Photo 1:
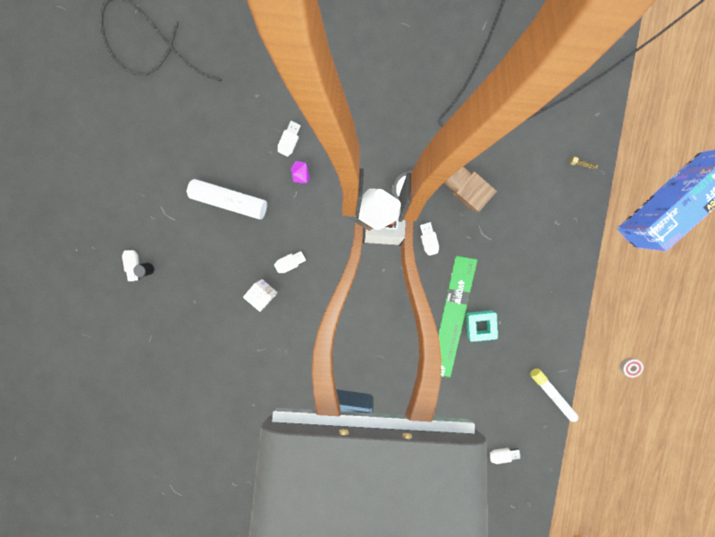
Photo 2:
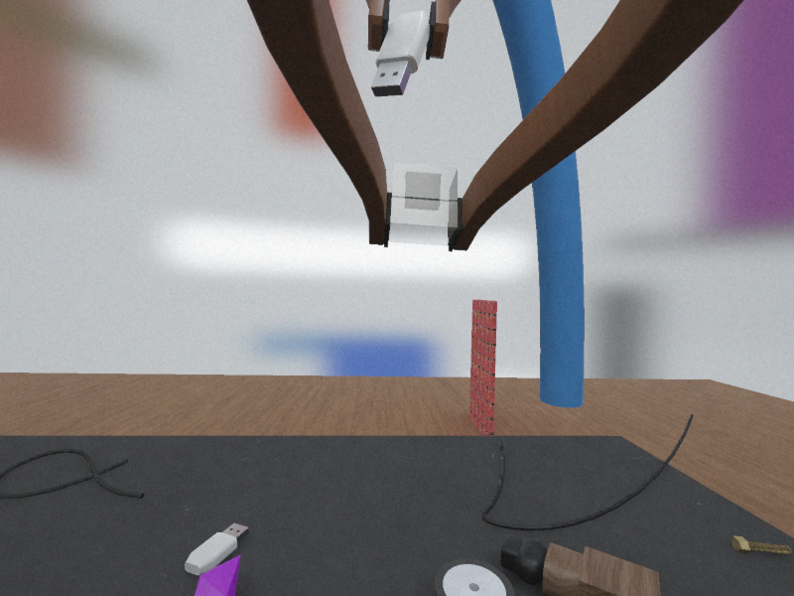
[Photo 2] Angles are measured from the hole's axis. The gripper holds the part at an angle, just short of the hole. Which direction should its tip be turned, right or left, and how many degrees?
Right, 14 degrees

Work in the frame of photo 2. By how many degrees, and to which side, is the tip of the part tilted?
14° to the left

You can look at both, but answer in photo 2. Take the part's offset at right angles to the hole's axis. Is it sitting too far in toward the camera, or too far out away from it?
Too far in toward the camera

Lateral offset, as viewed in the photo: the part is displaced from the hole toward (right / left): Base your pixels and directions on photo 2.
Left

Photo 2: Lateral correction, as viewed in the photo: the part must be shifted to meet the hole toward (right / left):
Right

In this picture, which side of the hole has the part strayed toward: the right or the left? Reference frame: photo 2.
It has strayed toward the left.
